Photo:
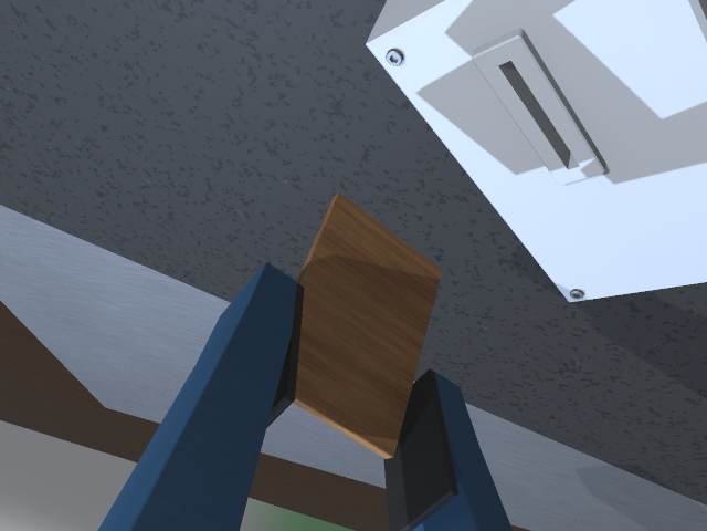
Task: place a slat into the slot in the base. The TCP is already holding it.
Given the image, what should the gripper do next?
Tilt the slat's rear end 4° away from the camera, pivoting on its tip. Roll it 14° clockwise, as seen from its rear end. Shift the slat 26.6 mm right and 23.9 mm towards the camera. Then push it straight in.
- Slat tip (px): (389, 233)
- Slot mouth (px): (541, 118)
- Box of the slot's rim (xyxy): [498, 60, 580, 169]
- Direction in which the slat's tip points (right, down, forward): [0.28, -0.75, 0.61]
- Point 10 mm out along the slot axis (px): (534, 148)
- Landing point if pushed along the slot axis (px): (416, 159)
